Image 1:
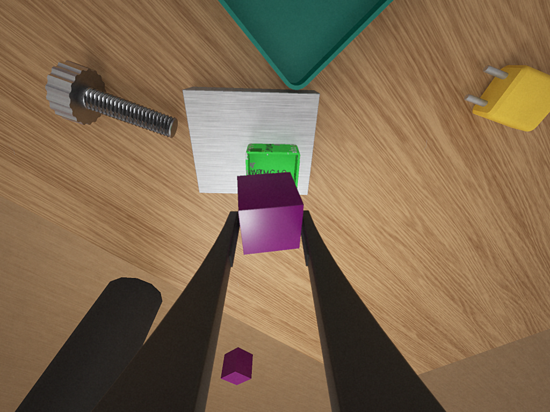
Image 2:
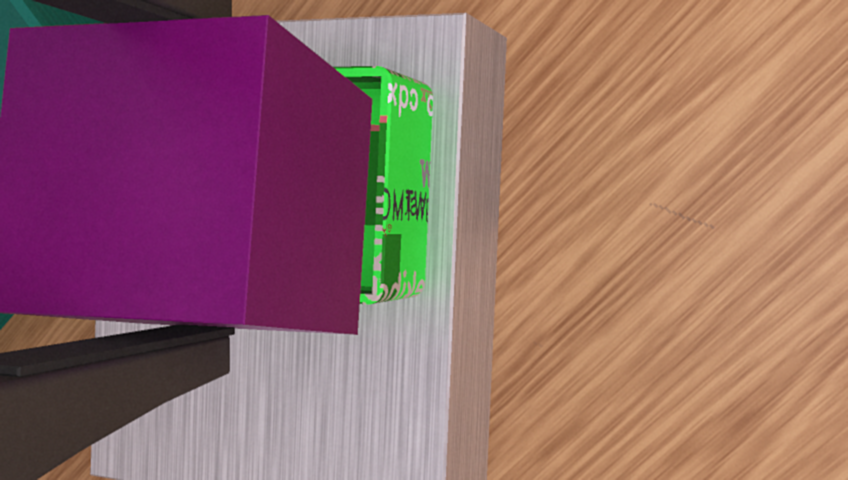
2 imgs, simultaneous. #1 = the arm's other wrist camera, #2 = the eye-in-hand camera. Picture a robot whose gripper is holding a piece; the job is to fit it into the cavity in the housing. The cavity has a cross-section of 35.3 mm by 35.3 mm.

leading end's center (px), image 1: x=264, y=195
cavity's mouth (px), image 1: x=272, y=177
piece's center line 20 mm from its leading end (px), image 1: x=268, y=214
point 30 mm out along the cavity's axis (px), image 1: x=272, y=197
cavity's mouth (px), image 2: x=282, y=182
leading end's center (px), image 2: x=257, y=213
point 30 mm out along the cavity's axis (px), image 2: x=170, y=172
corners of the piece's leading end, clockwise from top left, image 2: x=165, y=103, x=372, y=99, x=358, y=335, x=146, y=324
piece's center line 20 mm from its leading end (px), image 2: x=188, y=190
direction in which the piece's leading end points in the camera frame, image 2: [0.28, 0.13, 0.95]
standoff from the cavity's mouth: 16.9 mm
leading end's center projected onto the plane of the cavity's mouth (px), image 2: x=312, y=215
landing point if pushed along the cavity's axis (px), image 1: x=265, y=184

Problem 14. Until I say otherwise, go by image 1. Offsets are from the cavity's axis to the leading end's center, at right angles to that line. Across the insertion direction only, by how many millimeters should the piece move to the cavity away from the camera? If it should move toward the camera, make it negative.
-6.1 mm

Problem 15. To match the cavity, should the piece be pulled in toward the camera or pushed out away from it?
Pulled in

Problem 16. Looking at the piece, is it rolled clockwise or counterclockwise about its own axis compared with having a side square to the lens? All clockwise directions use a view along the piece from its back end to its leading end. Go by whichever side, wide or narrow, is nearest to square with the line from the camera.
clockwise

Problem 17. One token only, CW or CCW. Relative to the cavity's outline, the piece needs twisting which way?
CW

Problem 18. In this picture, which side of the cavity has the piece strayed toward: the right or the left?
It has strayed toward the left.

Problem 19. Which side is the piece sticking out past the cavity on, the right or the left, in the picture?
left

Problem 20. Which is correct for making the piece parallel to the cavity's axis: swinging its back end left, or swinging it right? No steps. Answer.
left

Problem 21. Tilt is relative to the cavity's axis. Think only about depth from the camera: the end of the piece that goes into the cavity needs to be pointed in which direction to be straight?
Away from the camera
